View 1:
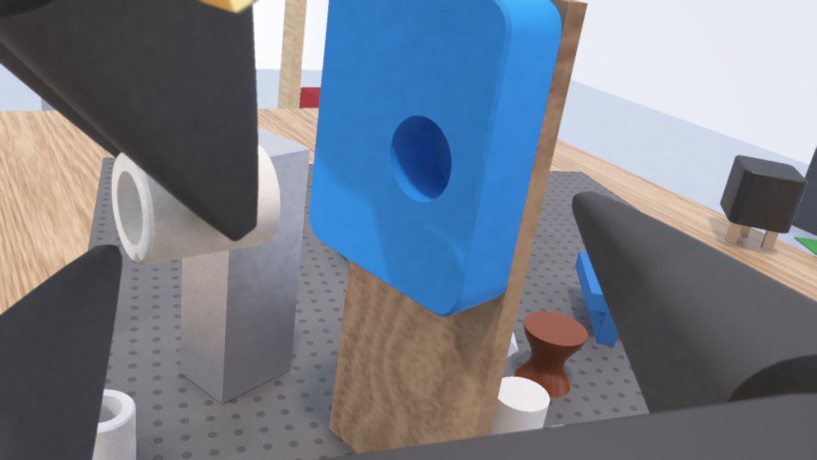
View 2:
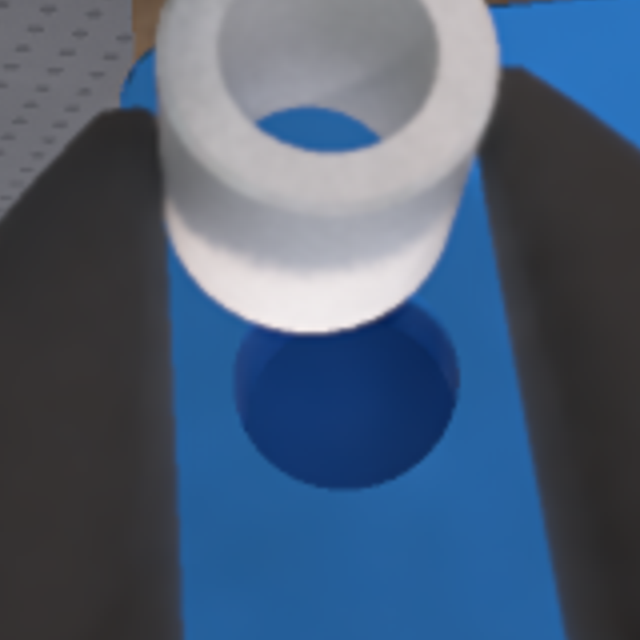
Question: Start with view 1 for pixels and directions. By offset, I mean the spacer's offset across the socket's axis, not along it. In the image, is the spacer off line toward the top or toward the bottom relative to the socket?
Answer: Toward the bottom

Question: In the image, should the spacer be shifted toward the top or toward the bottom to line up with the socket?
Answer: Toward the top

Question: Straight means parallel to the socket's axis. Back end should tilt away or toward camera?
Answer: toward

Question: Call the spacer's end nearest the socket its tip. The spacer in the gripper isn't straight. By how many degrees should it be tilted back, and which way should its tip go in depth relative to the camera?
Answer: 5°, tip away from the camera

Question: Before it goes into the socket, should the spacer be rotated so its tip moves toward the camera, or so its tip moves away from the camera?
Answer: It should be rotated so its tip moves away from the camera.

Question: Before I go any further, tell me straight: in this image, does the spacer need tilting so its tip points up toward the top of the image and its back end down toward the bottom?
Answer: Yes

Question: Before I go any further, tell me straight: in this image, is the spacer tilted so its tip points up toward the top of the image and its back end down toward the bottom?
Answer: No
